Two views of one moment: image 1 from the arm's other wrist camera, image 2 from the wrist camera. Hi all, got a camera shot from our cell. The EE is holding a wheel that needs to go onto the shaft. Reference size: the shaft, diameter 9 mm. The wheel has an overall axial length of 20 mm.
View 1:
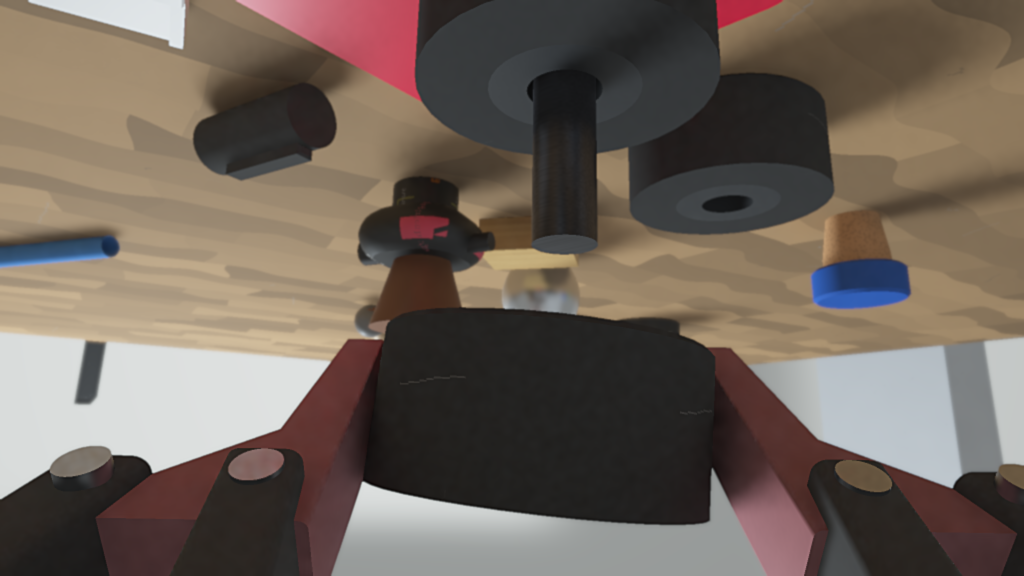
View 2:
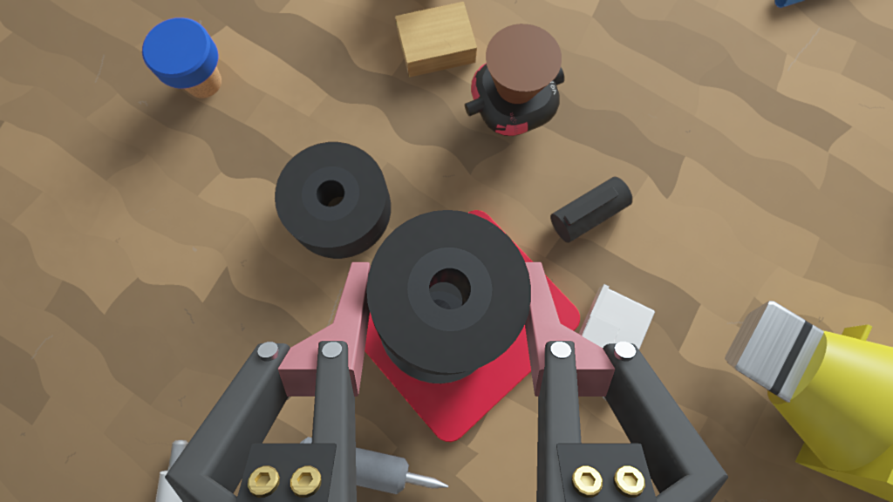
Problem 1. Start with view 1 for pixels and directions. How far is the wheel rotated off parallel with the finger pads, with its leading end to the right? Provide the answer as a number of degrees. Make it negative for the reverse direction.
5
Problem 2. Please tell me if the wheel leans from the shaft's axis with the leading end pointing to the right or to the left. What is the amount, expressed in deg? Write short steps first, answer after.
Leading end at [548, 341]
10 mm back along its center line: [540, 417]
If it were straight, that would be at [547, 418]
The difference has a component of 6.7 px to the left
At about 7.68 px/mm, that's 6.7 / 7.68 = 0.9 mm
Its tail end leans asin(0.9 / 10) = 5° that way, so its leading end points to the right
Answer: Right, 5°
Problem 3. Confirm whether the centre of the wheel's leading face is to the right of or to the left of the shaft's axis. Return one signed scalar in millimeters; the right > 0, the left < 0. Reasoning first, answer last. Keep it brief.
Leading end at [548, 341], shaft at [564, 245]
Gap along the axis ≈ 12.9 mm
Pushed straight on, it lands at [548, 249]
Its miss has a component of 15.8 px to the left
Scale that way ≈ 7.31 px/mm
Offset = 15.8 / 7.31 = 2.2 mm
Answer: -2.2
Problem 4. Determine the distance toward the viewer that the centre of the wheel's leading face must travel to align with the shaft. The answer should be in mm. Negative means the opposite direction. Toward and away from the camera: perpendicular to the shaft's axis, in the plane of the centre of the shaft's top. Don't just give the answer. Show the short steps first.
Leading end at [548, 341], shaft at [564, 245]
Gap along the axis ≈ 12.9 mm
Pushed straight on, it lands at [548, 249]
Its miss has a component of 4.4 px away from the viewer
Scale that way ≈ 2.18 px/mm
Offset = 4.4 / 2.18 = 2.0 mm
Answer: 2.0
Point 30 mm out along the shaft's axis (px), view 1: [564, 475]
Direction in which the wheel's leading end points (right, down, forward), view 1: [0.11, -0.97, 0.23]
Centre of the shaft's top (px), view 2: [437, 313]
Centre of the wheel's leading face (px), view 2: [443, 300]
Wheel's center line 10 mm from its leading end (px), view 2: [446, 294]
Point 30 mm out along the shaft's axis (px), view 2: [436, 299]
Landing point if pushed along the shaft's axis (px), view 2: [444, 306]
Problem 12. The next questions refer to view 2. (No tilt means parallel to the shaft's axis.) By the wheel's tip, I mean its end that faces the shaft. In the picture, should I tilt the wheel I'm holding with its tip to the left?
No
